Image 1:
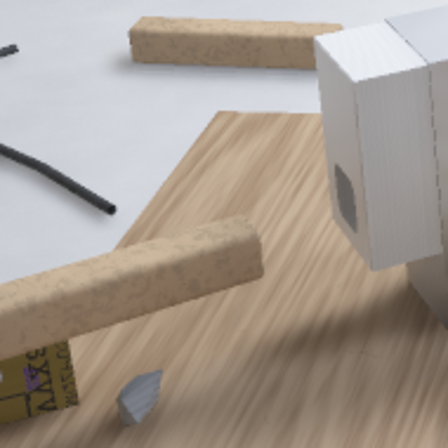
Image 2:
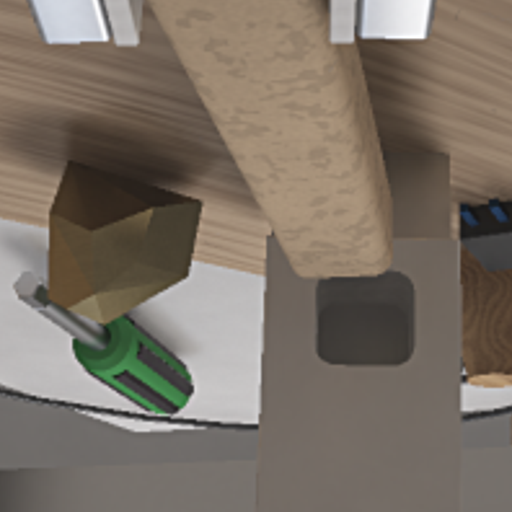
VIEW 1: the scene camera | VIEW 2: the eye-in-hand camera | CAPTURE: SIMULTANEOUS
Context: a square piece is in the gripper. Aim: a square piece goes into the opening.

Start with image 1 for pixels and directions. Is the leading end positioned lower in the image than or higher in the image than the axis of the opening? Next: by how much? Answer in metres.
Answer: Lower, 0.007 m
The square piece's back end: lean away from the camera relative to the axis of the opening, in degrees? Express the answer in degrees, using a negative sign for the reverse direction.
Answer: -7.1
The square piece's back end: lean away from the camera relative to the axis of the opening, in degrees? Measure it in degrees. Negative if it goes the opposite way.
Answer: -7.1
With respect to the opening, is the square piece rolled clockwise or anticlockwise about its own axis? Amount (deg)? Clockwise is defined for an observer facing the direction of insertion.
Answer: Anticlockwise, 1.3°
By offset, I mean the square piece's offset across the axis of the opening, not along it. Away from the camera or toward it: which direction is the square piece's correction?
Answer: Away from the camera.
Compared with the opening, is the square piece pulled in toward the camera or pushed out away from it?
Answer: Pulled in
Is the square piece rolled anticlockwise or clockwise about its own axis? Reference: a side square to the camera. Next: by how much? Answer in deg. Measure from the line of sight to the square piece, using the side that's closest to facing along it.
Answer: Clockwise, 29.1°
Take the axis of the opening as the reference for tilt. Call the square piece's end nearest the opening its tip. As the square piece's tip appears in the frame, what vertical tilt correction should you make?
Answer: Tip tilted down
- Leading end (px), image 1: [252, 245]
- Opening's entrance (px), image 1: [346, 198]
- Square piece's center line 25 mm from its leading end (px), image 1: [173, 269]
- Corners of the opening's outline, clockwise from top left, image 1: [333, 159], [353, 184], [358, 238], [339, 212]
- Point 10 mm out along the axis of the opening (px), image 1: [315, 206]
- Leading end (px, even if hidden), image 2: [341, 230]
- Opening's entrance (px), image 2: [364, 317]
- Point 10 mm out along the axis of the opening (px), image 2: [366, 301]
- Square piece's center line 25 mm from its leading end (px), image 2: [320, 171]
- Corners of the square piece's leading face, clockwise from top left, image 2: [296, 190], [386, 185], [388, 271], [296, 275]
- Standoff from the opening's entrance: 0.032 m
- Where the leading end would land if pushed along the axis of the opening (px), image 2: [341, 291]
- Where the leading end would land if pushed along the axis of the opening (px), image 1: [352, 219]
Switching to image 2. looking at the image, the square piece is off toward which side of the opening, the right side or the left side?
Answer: the left side
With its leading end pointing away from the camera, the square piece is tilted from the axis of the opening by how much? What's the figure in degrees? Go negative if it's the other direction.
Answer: 1.8
